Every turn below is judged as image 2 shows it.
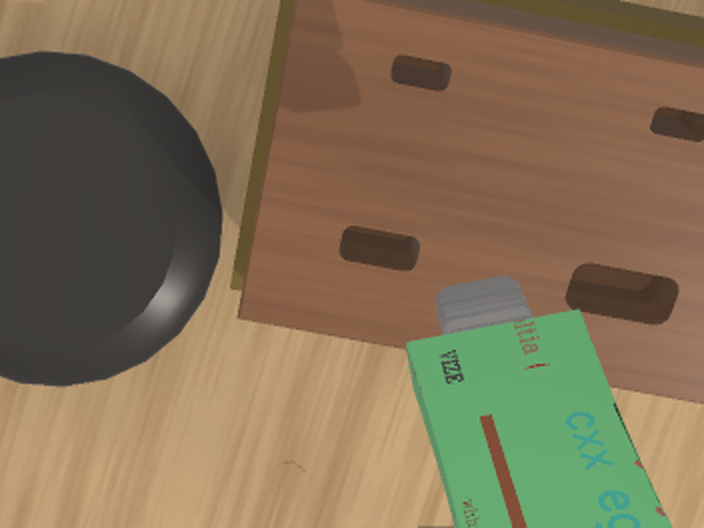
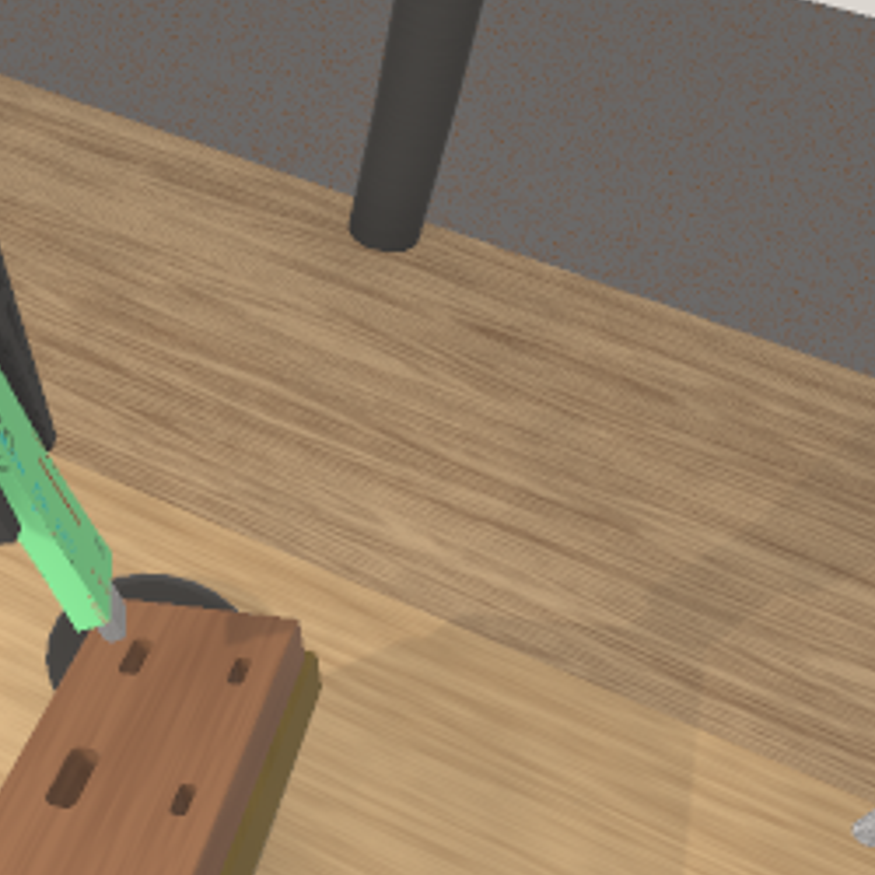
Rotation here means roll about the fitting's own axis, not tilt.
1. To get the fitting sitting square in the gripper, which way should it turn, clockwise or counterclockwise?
clockwise
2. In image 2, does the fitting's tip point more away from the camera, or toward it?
away
